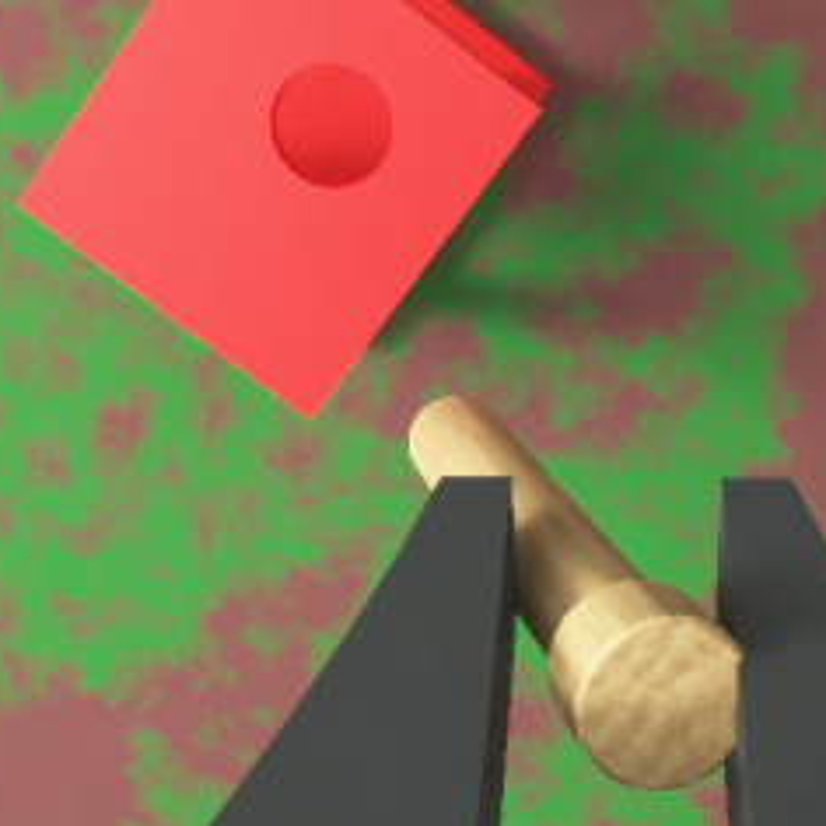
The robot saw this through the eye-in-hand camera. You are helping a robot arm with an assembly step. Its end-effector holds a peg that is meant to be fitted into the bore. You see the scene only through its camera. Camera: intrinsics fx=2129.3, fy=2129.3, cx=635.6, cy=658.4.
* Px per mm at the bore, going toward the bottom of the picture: 10.2
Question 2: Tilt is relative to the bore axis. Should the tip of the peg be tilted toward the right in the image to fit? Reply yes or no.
yes
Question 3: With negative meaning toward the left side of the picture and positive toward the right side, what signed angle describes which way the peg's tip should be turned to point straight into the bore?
+14°
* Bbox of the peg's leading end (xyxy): [408, 395, 501, 487]
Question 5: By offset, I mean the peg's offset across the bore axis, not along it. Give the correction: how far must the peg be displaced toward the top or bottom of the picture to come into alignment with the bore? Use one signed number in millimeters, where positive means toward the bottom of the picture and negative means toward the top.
-32.3 mm
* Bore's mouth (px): [331, 126]
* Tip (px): [455, 441]
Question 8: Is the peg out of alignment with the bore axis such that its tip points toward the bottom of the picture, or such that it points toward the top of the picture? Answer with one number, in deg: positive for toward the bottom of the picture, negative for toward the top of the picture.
0
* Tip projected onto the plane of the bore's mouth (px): [456, 438]
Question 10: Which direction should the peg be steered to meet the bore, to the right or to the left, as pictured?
It should be steered to the left.
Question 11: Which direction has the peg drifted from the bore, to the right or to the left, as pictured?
It has drifted to the right.
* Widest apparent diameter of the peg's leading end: 93 px
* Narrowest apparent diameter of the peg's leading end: 90 px
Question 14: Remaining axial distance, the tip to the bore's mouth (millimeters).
Unclear when looking along the axis: roughly 0 to 20 mm. A side view would help.
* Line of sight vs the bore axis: 9°
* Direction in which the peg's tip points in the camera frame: [-0.25, -0.31, 0.92]
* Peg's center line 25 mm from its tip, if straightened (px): [435, 501]
